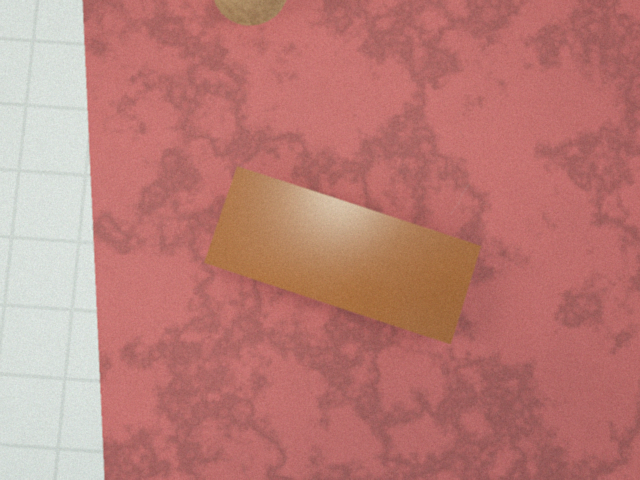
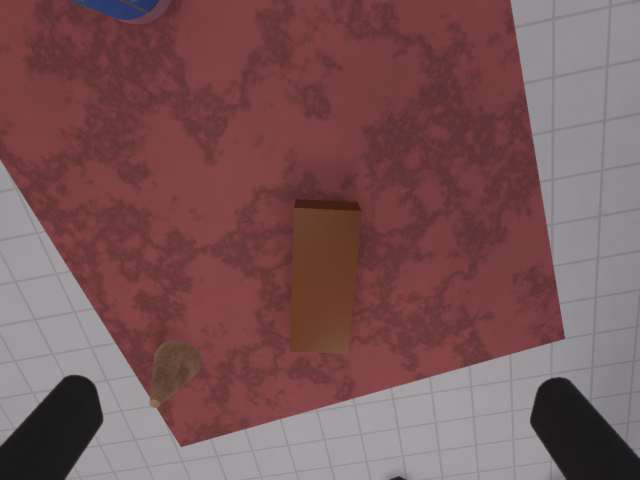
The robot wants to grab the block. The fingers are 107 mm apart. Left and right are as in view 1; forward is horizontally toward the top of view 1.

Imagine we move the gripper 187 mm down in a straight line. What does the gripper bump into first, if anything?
Nothing
